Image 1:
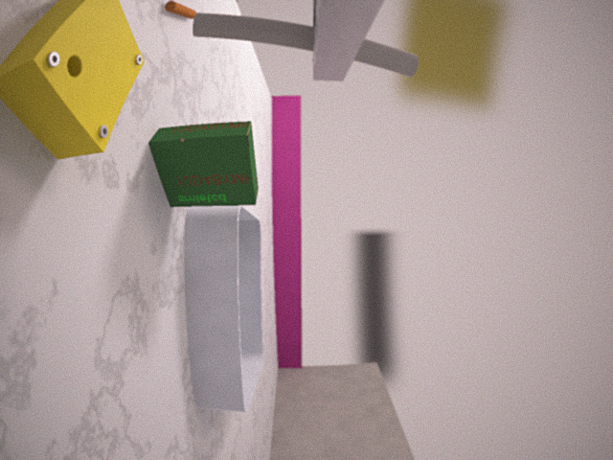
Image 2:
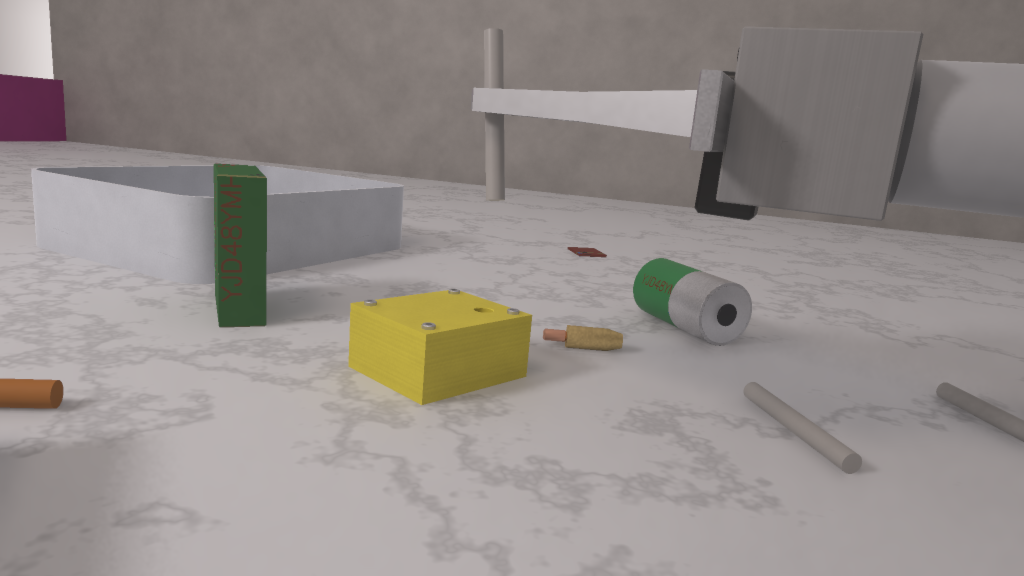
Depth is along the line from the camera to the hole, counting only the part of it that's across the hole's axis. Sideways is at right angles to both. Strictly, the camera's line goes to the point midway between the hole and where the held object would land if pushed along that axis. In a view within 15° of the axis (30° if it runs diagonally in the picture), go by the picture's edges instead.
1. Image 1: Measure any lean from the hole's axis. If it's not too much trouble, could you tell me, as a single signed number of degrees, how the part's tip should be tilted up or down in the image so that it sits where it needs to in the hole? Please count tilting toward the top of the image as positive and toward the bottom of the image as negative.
-11.1°
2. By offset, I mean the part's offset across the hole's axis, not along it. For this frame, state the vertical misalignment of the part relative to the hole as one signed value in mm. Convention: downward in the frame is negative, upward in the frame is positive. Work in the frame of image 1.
+3.8 mm
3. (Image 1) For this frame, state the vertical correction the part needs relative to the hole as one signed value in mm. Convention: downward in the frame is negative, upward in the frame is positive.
-3.8 mm
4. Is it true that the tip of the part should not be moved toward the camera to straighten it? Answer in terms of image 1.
Yes
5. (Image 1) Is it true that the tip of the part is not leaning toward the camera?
No
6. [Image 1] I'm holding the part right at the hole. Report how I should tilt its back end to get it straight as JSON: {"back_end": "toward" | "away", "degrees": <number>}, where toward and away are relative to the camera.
{"back_end": "toward", "degrees": 2.5}
